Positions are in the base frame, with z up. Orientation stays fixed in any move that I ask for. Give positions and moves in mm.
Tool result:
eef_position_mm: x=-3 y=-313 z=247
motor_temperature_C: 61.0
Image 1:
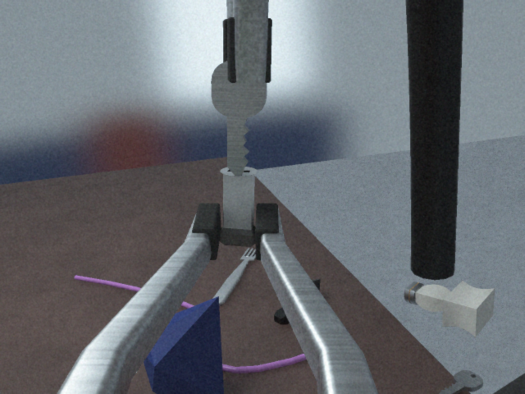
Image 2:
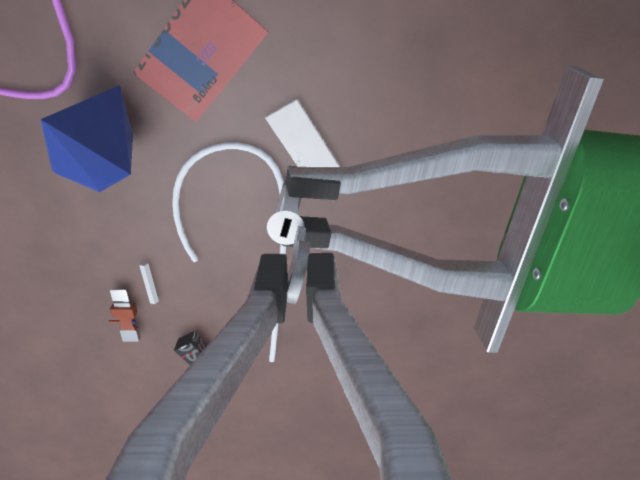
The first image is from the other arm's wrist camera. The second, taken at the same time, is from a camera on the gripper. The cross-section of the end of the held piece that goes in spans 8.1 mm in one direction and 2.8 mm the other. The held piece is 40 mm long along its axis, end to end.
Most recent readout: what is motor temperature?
61.0 C
